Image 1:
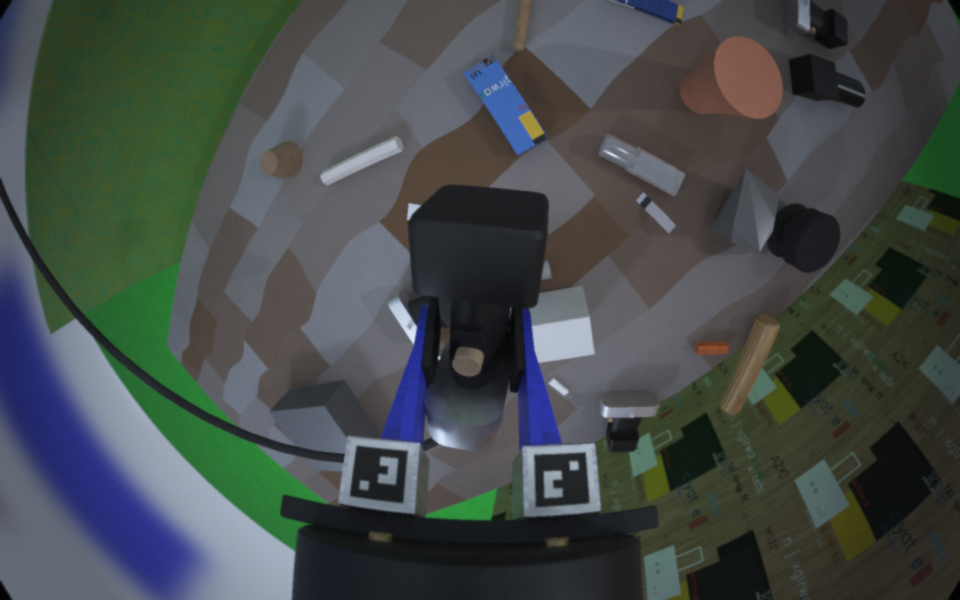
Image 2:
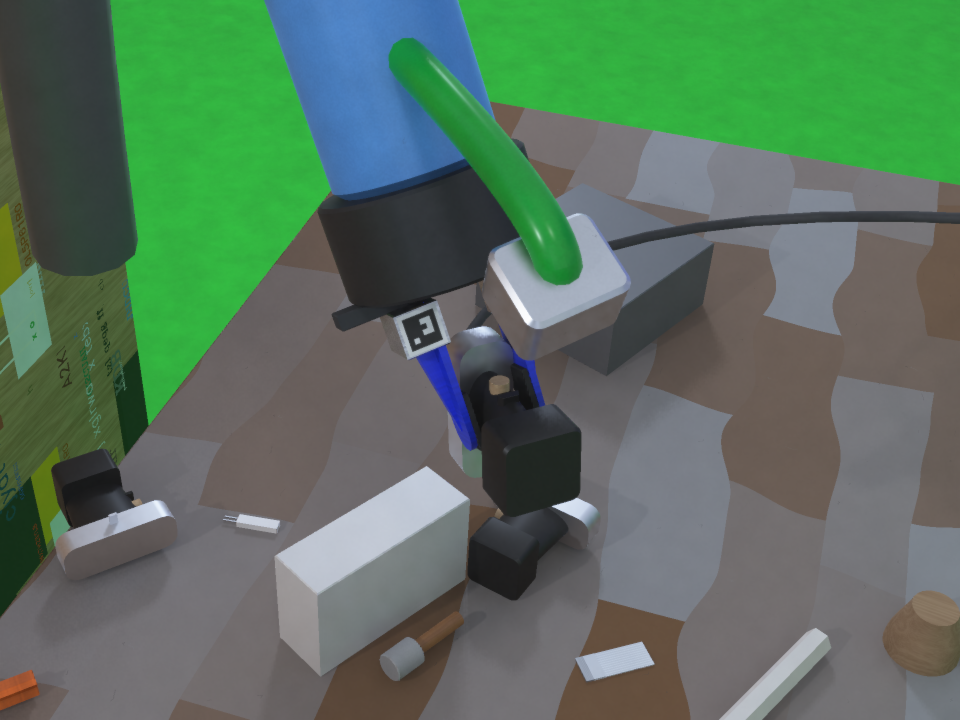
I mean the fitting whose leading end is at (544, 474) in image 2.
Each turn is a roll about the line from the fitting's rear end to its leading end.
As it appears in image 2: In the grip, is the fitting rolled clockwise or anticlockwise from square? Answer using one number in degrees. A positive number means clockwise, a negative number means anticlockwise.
+11
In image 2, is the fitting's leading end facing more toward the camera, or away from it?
toward
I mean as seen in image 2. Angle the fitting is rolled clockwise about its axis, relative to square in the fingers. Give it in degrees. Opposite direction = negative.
+11
